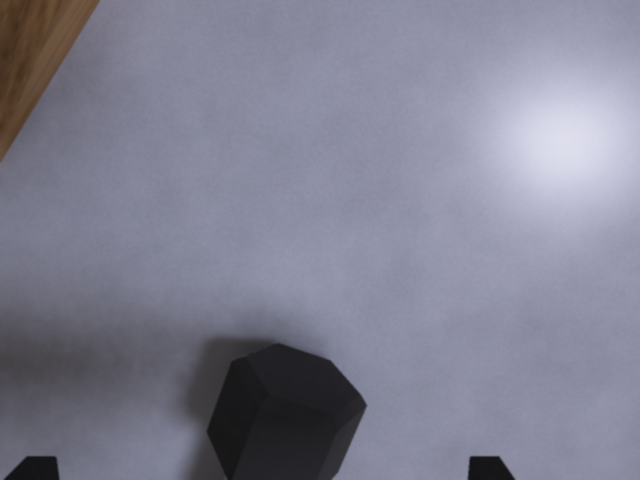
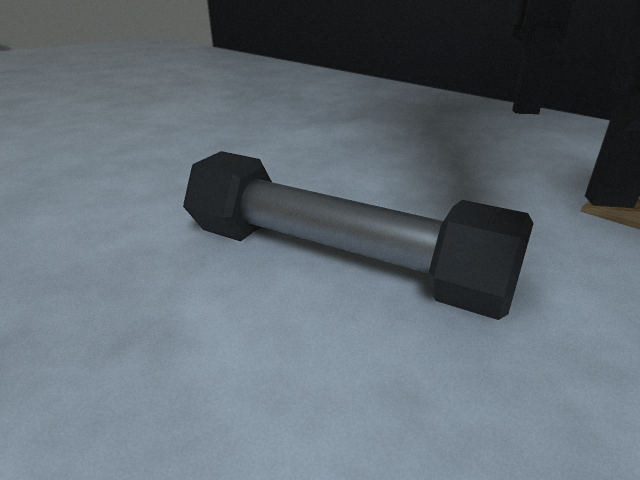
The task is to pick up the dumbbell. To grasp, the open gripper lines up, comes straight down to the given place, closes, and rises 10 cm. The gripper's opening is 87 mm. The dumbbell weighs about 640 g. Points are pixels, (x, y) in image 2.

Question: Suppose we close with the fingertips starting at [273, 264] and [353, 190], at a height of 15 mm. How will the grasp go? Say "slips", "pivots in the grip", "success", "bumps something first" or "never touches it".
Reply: success
